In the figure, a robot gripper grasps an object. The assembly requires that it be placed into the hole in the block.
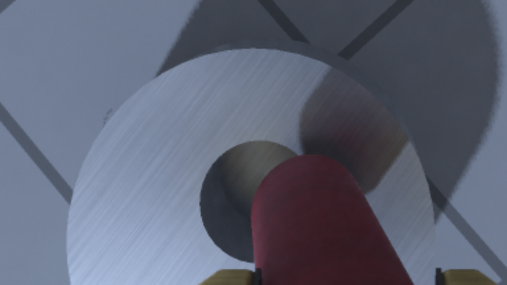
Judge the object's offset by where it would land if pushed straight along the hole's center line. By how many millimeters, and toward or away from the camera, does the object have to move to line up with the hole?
3.6 mm away from the camera.
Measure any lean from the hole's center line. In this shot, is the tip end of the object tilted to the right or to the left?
It's tilted to the left.
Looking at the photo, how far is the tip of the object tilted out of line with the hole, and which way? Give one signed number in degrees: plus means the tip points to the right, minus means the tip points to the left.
-10°
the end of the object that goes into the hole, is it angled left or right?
left
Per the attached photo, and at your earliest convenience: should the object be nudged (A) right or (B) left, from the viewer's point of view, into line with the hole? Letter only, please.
B
